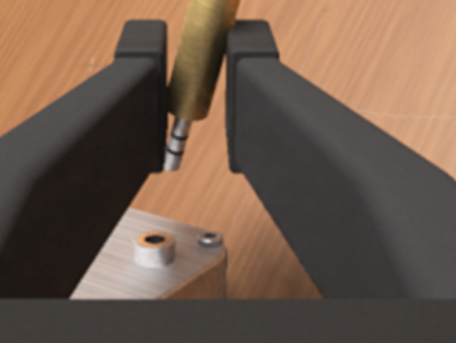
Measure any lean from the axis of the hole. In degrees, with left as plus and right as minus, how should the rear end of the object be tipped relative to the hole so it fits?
+12°
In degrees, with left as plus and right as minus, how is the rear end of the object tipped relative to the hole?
-12°
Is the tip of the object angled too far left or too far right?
Too far left
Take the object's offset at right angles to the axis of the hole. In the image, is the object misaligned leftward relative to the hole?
No
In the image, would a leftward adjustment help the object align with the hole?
Yes
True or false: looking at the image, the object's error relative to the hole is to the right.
True
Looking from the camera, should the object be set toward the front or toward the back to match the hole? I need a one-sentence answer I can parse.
It should be set toward the front.
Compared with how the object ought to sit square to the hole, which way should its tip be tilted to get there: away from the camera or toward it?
Toward it
